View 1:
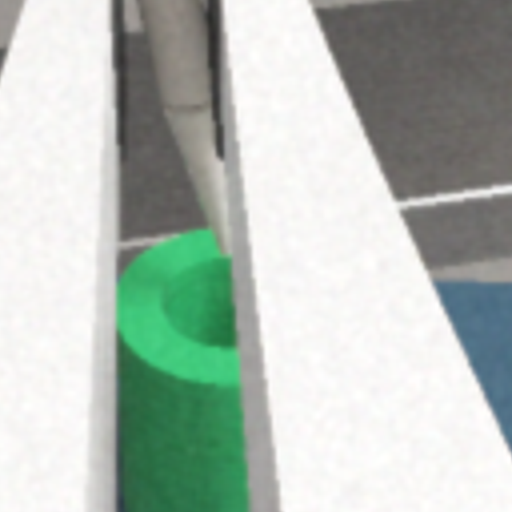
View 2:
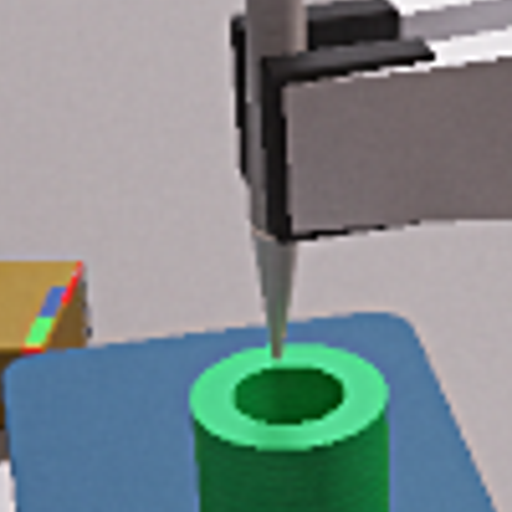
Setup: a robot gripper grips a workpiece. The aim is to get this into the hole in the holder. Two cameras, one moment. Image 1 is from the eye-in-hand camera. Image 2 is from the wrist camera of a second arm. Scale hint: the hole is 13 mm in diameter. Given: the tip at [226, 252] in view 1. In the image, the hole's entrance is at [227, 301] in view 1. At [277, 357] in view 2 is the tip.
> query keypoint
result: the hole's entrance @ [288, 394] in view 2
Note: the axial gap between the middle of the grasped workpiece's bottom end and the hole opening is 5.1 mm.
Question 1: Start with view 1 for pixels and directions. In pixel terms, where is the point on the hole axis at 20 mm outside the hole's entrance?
[225, 132]
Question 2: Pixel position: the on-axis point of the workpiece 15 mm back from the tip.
[198, 127]
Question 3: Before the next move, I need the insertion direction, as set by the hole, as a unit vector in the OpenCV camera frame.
[0.03, 0.89, 0.45]
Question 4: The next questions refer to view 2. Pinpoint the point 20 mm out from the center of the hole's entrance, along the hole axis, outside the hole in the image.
[280, 238]
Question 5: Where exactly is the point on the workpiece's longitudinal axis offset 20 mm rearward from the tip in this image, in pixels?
[276, 213]
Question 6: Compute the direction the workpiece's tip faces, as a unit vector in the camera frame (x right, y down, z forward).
[0.03, 0.69, 0.72]
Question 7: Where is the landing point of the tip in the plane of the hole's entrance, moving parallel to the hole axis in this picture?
[279, 395]
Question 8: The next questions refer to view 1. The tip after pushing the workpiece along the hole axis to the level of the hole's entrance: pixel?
[226, 293]
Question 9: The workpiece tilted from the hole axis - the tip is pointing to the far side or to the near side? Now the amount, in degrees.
0.6° to the far side
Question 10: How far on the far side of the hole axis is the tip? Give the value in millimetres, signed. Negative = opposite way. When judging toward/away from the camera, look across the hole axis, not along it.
1.0
